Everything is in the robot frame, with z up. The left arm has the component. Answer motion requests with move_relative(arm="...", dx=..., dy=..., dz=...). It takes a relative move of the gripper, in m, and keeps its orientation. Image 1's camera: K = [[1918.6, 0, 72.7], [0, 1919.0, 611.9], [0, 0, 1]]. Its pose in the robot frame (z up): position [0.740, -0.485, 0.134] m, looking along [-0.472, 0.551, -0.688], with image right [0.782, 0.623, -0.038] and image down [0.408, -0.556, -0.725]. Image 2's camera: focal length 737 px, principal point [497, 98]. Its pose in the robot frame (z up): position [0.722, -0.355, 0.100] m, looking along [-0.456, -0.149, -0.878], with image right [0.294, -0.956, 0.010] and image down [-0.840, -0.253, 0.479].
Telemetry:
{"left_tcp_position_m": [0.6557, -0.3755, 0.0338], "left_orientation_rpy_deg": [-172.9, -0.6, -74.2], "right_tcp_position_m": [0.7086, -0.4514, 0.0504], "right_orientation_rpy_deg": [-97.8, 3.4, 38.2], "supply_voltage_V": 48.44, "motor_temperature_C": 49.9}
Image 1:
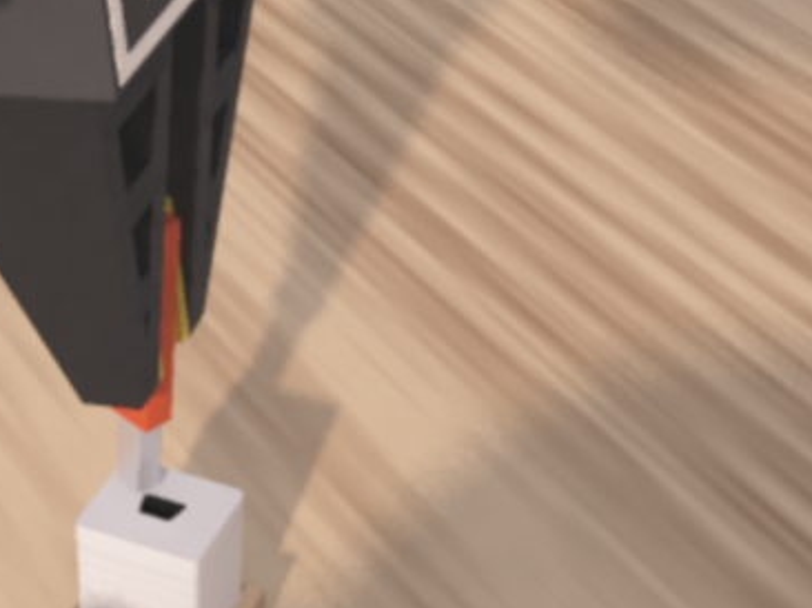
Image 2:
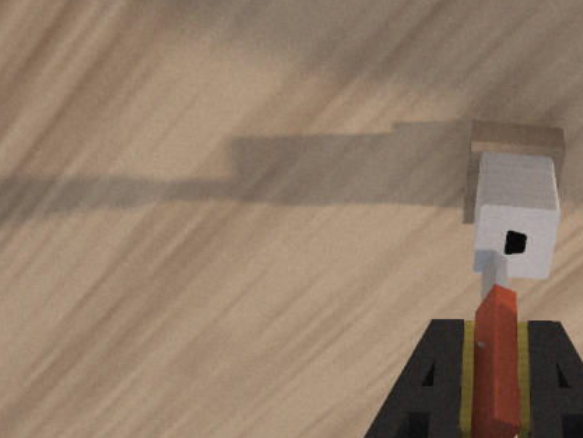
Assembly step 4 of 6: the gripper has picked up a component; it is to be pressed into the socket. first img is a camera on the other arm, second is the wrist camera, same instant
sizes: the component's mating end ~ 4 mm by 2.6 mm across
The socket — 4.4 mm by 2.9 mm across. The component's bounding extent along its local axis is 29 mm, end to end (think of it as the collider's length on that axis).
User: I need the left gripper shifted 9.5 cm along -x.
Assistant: move_relative(arm="left", dx=-0.0950, dy=0.0000, dz=0.0000)
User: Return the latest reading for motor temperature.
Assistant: 49.9 C
